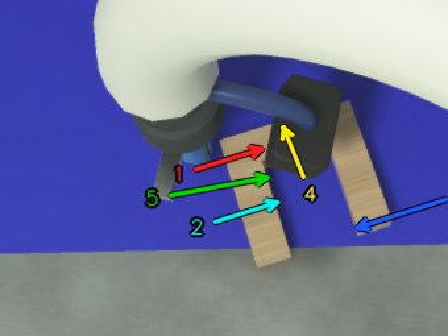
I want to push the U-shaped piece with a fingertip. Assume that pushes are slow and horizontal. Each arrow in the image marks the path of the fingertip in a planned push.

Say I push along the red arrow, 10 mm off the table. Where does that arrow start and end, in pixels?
From (195, 169) to (261, 149)

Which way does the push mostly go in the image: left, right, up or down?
right

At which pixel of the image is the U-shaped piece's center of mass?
(301, 173)

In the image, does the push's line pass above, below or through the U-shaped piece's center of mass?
Above it

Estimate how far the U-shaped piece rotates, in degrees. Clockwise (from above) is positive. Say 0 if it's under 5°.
17
